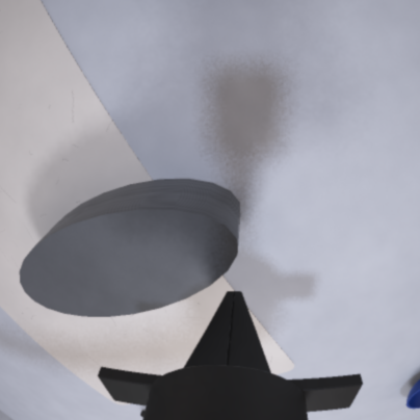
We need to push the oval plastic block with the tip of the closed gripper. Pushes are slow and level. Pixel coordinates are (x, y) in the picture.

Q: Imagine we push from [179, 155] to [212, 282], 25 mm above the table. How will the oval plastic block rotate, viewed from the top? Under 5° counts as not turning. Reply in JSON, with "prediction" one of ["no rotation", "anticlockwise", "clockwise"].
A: {"prediction": "clockwise"}
